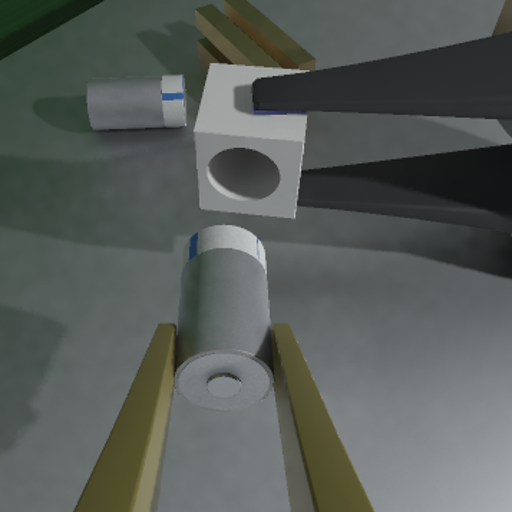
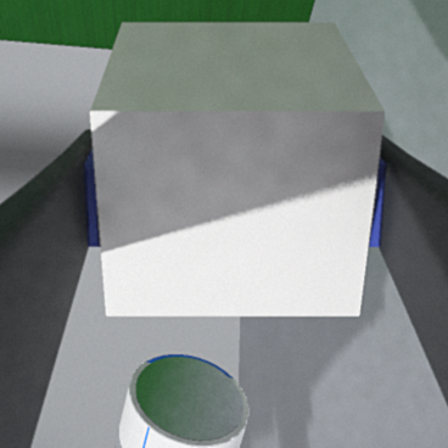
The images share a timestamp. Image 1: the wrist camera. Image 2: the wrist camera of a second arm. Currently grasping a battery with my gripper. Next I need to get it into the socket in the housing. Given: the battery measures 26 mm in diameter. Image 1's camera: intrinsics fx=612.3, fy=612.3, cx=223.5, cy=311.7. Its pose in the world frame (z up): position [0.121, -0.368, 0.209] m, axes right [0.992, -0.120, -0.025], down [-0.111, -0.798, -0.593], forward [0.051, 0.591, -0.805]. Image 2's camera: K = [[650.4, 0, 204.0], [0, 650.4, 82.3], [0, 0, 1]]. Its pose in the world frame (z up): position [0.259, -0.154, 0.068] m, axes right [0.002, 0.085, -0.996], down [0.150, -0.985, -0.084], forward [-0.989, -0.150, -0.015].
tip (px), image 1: [223, 257]
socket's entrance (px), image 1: [243, 175]
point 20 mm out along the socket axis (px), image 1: [235, 218]
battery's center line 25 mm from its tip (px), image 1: [223, 313]
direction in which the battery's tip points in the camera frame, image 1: [0.00, -0.71, 0.70]
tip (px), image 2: [189, 395]
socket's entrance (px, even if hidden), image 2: [222, 237]
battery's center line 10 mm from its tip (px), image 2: [179, 432]
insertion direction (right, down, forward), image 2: [0.00, -0.91, -0.41]
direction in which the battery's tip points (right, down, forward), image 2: [0.23, -0.94, -0.26]
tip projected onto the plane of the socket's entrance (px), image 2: [187, 234]
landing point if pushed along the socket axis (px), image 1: [241, 162]

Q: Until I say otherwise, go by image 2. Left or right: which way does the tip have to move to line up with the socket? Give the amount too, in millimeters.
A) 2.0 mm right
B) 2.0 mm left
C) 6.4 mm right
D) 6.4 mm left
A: C

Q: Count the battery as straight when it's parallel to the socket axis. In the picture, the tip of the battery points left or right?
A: right

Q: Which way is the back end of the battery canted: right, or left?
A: It's canted left.

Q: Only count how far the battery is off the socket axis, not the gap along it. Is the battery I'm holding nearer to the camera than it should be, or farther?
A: It's farther than it should be.

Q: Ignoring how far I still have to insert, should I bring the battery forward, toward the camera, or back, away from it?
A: I should bring it forward.

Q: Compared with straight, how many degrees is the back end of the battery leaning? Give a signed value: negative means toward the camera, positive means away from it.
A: -9°

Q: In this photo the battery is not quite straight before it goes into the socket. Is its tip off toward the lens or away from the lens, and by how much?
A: Away from the lens, 9°

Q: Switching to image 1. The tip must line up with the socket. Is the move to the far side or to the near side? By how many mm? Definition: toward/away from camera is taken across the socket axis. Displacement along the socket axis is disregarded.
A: 6.3 mm to the far side
